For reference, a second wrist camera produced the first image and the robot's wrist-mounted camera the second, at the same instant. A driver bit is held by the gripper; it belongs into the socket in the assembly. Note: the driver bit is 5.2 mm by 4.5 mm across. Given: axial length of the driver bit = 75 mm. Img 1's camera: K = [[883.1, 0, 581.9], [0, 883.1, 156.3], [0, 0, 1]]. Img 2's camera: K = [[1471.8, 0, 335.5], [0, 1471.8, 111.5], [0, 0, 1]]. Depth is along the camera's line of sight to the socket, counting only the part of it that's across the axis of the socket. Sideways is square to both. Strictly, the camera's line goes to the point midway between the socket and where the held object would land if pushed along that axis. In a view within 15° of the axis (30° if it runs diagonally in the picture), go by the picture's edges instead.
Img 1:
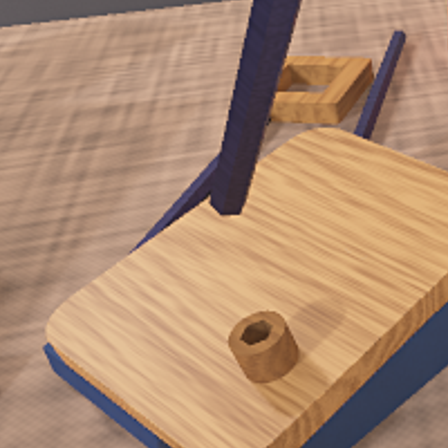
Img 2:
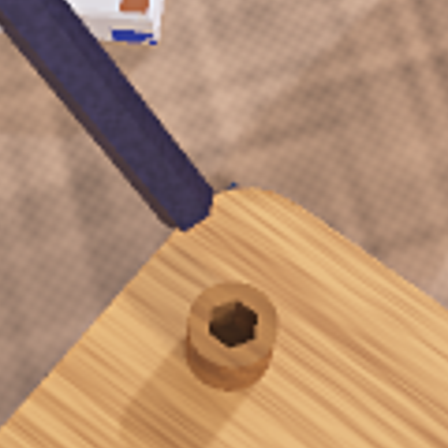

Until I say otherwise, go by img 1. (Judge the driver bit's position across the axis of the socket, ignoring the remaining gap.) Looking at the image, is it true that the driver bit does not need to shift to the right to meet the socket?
Yes

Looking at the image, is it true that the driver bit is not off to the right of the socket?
No

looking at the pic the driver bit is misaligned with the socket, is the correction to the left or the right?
to the left

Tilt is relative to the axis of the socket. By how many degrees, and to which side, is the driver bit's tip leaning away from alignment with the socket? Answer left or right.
17.7 degrees, left

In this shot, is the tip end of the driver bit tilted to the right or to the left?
It's tilted to the left.

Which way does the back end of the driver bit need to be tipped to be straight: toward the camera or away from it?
The back end needs to be tipped away from the camera.

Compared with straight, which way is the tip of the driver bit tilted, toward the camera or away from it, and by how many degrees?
Away from the camera, 30.7°
